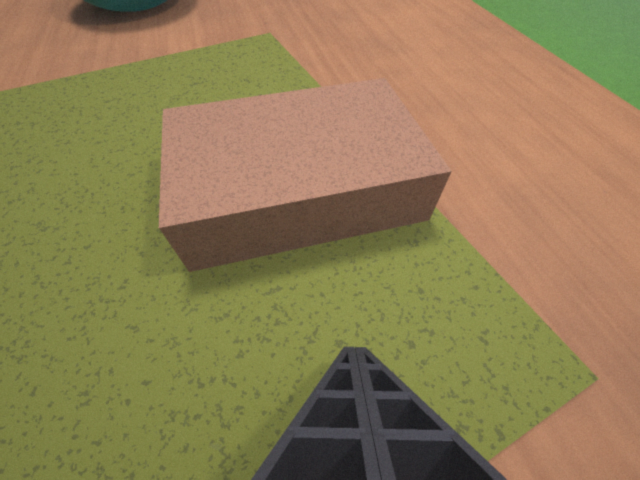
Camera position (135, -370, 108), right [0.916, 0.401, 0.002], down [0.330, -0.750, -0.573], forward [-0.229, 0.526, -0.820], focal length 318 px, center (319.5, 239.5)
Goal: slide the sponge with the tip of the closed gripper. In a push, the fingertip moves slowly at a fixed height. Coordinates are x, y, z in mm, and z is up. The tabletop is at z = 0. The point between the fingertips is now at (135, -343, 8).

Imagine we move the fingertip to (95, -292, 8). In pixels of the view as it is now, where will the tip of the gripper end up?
(306, 207)

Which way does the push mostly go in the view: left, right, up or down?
up

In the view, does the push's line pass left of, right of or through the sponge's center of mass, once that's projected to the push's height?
Through it

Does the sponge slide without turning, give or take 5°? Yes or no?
Yes
